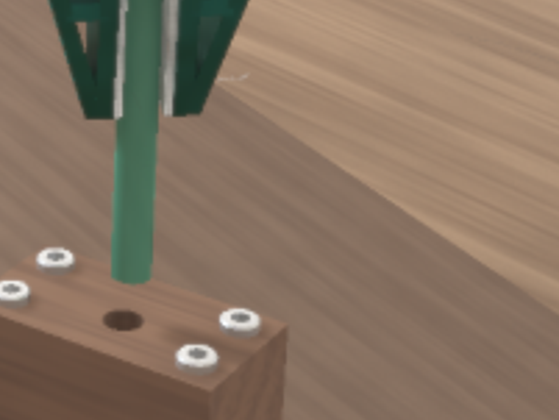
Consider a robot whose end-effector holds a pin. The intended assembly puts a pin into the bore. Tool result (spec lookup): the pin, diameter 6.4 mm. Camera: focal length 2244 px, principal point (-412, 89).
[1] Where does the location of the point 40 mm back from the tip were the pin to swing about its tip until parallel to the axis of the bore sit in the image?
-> (137, 46)

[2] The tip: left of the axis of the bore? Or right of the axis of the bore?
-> right

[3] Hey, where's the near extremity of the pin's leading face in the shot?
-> (130, 284)

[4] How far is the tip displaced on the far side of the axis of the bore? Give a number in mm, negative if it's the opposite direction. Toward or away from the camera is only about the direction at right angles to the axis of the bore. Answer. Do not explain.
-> 0

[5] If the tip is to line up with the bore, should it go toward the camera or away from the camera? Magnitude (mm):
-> 0 mm

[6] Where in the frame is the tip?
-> (131, 275)

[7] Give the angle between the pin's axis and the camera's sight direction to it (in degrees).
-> 62°

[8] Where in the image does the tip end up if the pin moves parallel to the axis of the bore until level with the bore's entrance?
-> (129, 320)

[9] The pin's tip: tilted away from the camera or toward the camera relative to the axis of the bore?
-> toward

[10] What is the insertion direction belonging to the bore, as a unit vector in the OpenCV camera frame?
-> [0.08, 0.90, 0.42]

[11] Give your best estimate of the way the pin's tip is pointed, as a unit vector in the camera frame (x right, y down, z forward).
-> [0.06, 0.92, 0.39]

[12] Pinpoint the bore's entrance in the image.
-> (122, 320)

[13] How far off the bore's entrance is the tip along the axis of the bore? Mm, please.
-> 9 mm

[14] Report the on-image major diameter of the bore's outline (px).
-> 42 px

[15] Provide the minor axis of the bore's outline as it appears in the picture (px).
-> 21 px

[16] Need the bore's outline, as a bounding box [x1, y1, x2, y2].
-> [102, 309, 143, 331]
